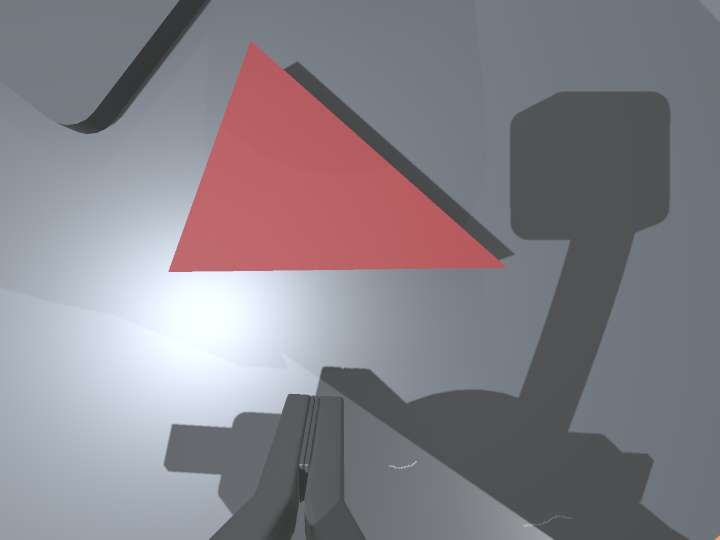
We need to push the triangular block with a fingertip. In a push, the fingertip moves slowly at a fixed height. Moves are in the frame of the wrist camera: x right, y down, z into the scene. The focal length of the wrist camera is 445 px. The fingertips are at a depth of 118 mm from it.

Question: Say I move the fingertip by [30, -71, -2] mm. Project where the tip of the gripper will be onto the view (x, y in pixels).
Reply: [428, 144]

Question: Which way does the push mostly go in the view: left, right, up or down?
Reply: up

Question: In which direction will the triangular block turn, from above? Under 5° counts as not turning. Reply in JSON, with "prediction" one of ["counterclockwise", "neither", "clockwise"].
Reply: {"prediction": "counterclockwise"}

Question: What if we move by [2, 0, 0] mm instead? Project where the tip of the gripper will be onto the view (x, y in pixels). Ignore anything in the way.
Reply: [321, 414]

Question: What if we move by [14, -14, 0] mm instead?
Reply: [366, 361]

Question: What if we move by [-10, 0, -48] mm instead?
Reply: [219, 510]

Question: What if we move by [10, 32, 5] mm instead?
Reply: [354, 527]
